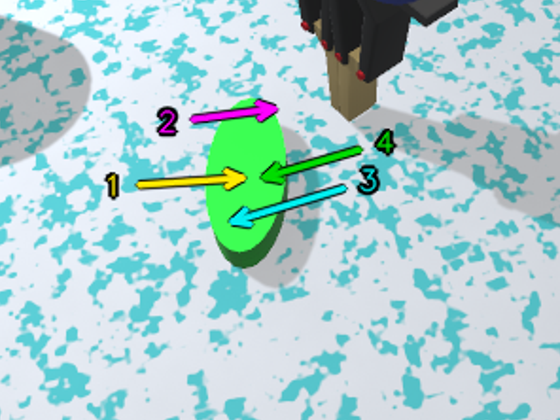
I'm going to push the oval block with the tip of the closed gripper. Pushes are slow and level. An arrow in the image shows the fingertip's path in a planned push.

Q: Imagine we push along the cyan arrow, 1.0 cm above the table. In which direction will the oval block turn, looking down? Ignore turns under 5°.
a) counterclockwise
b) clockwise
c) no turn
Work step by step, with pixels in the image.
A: The push goes from (343, 188) to (233, 221).
In the image, it goes mostly left.
The center of mass is at (247, 179).
The push's line passes below the center of mass.
Pushing left, below the center of mass, turns it clockwise.
Answer: b
